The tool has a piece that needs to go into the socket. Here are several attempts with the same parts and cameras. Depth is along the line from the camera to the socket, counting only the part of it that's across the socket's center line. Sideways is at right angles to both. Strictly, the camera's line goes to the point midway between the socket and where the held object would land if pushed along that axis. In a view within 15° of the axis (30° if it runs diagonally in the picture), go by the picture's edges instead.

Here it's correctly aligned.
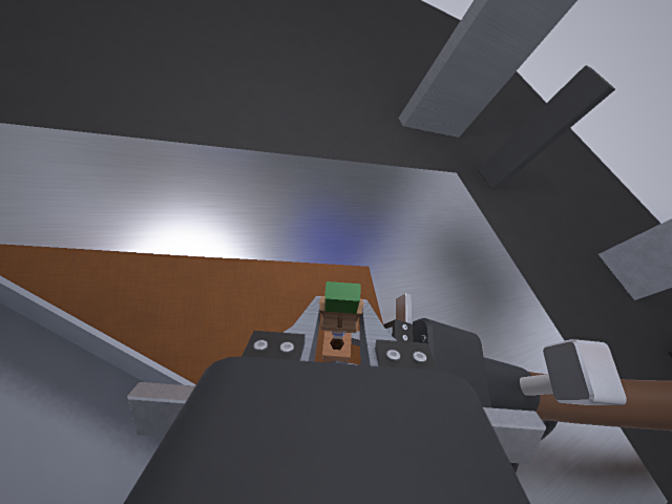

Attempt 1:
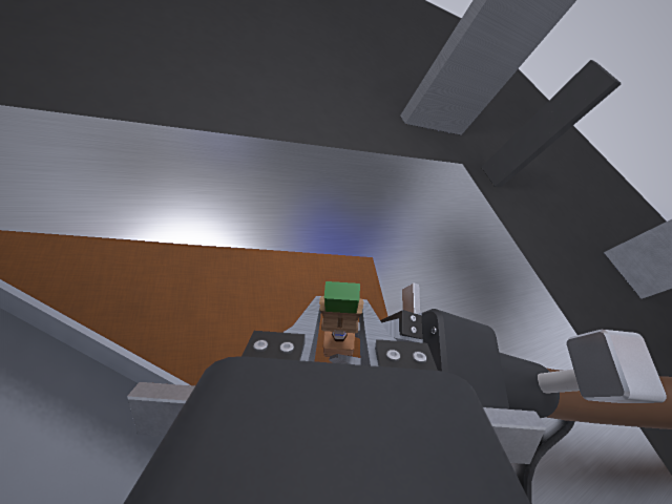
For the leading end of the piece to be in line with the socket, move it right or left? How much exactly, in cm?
0.0 cm
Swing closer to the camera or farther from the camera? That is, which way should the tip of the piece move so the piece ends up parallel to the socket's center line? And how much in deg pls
0°
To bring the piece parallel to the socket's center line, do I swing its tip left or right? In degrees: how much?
0°
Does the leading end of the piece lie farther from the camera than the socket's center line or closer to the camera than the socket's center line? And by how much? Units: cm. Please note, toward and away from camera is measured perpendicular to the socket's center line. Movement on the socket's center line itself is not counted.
0.0 cm
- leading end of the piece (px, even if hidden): x=339, y=333

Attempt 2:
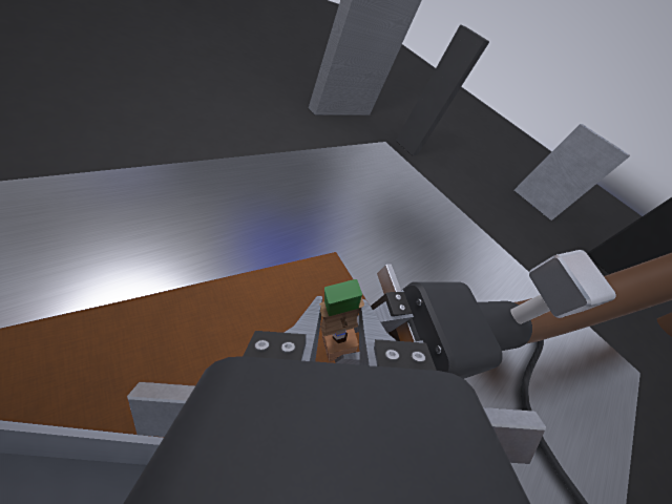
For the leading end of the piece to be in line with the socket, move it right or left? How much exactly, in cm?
0.1 cm right
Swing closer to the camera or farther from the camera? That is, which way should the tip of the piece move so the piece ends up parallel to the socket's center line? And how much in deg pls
0°
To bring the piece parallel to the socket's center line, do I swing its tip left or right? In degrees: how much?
0°
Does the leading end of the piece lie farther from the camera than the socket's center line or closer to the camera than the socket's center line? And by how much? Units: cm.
0.1 cm farther
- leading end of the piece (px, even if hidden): x=338, y=332

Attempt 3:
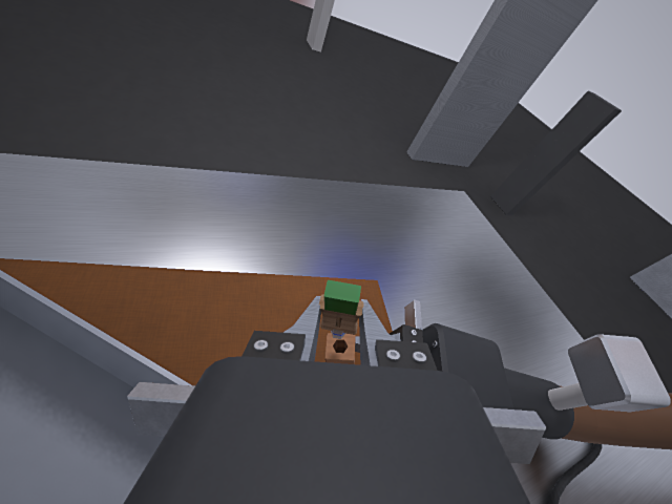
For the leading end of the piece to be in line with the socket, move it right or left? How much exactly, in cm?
0.1 cm right
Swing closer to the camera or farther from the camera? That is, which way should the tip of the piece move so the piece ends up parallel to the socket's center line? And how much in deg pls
7° closer
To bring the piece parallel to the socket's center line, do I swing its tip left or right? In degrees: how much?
3° right
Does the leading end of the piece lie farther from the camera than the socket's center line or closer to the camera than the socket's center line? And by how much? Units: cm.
0.2 cm farther
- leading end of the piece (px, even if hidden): x=338, y=332

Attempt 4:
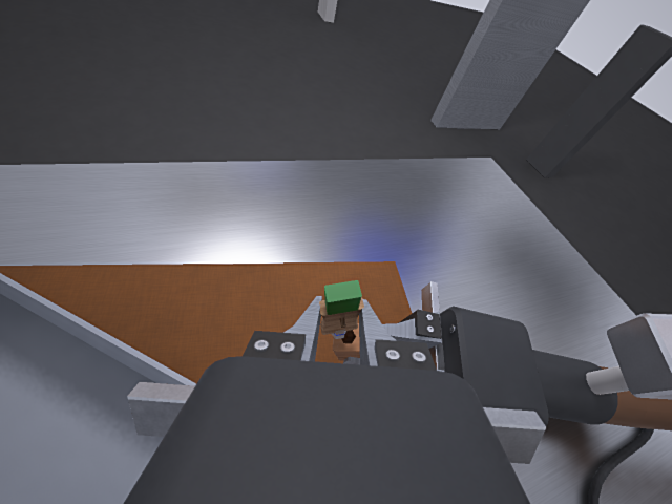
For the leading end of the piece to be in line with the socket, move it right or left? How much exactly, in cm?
0.4 cm right
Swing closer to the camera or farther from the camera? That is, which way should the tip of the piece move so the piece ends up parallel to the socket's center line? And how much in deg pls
7° closer
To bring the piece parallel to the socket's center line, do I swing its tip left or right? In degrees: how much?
9° right
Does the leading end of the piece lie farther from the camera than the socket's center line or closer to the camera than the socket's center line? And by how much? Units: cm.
0.3 cm farther
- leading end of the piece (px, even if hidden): x=338, y=332

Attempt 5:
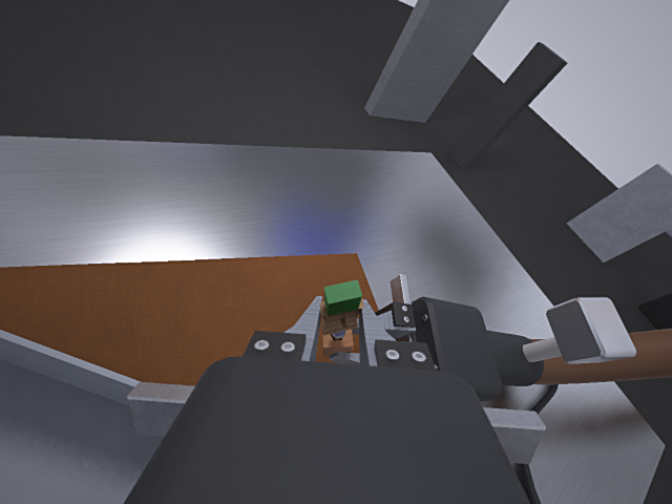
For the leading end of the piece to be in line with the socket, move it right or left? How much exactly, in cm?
0.0 cm
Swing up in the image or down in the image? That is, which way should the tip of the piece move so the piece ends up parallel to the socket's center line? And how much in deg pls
0°
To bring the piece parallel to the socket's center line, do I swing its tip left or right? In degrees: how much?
0°
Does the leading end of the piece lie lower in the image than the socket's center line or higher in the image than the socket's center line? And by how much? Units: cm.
0.1 cm lower
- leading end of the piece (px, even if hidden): x=338, y=332

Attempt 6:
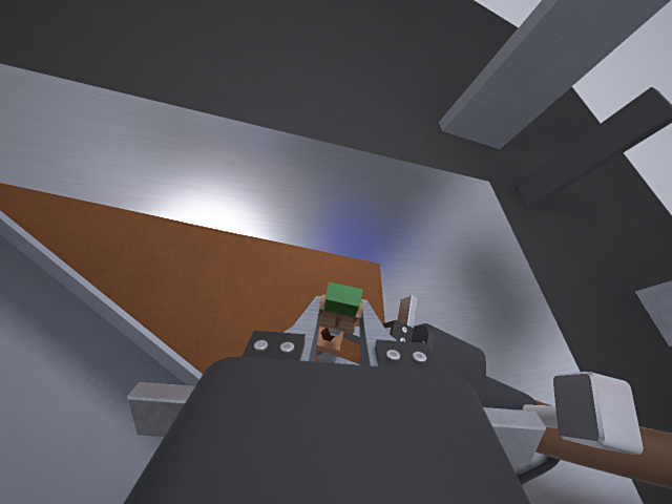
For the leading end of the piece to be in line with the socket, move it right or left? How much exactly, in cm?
0.4 cm left
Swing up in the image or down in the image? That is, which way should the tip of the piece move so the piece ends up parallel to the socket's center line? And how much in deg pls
2° down
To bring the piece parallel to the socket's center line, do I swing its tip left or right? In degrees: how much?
1° right
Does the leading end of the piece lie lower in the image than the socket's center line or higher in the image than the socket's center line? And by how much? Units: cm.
0.1 cm lower
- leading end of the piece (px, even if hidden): x=335, y=330

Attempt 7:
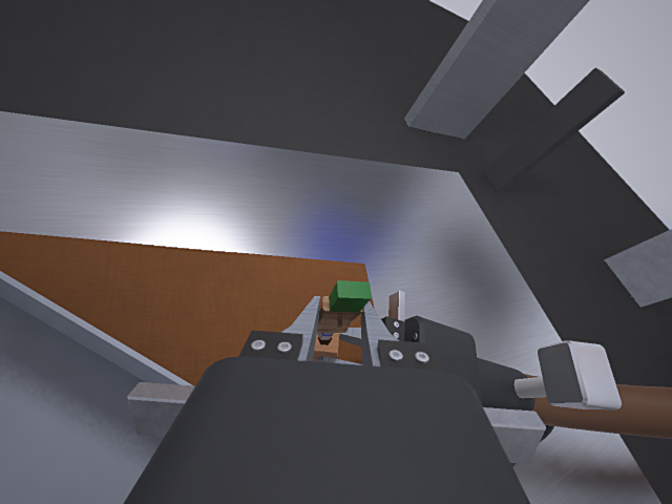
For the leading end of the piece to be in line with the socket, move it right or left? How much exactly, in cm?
0.0 cm
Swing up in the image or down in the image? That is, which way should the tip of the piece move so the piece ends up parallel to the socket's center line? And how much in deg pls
2° up
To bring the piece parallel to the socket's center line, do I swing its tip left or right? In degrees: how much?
13° right
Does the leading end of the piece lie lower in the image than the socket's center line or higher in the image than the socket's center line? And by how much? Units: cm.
0.3 cm lower
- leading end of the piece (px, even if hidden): x=323, y=333
